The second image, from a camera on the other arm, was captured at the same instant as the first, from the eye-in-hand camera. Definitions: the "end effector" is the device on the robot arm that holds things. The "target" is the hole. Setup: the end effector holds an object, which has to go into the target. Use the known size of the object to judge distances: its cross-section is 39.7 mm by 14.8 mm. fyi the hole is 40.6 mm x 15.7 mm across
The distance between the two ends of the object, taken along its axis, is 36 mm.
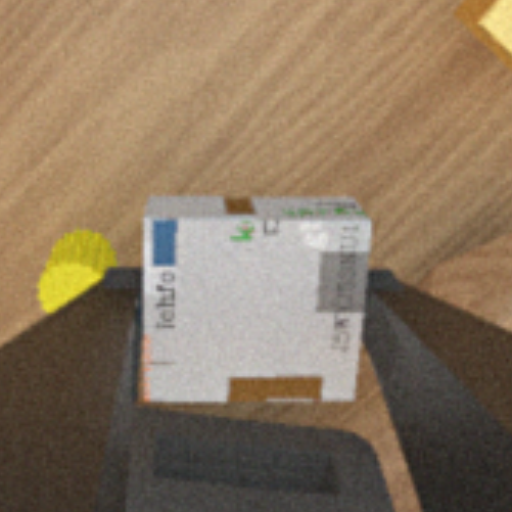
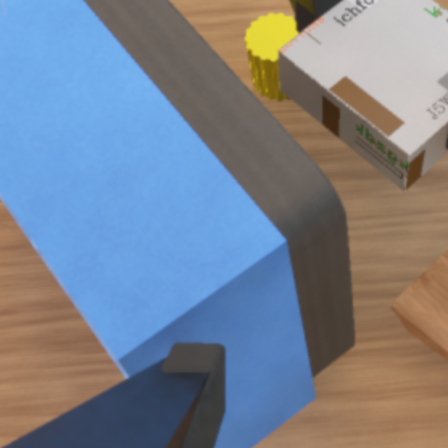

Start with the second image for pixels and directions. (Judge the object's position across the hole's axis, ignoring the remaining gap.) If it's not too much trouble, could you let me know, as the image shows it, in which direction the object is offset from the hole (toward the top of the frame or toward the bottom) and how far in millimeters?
Toward the top of the frame, 8 mm
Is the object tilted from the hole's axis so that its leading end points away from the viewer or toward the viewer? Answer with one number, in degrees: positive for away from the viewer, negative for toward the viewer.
-8
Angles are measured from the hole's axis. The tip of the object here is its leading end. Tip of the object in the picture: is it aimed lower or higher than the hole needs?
lower
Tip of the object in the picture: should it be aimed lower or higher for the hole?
higher
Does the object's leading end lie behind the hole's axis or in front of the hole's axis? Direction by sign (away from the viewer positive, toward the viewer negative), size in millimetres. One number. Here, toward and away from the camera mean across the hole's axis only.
-3
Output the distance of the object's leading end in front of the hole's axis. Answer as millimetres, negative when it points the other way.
+3
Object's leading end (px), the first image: (246, 383)
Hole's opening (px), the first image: (246, 465)
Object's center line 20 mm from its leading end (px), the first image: (251, 290)
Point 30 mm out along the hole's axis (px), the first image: (275, 352)
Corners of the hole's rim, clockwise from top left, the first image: (156, 432), (330, 451), (340, 495), (152, 476)
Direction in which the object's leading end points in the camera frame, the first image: [-0.02, 0.98, 0.18]
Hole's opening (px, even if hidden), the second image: (263, 215)
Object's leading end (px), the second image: (340, 120)
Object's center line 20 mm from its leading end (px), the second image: (400, 70)
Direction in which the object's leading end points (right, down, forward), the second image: [-0.68, 0.59, -0.43]
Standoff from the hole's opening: 26 mm
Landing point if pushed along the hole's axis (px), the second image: (246, 184)
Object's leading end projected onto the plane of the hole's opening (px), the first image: (223, 480)
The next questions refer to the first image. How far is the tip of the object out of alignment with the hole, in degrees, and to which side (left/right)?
9 degrees, right
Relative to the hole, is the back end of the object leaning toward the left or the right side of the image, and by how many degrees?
Toward the left side, 9 degrees
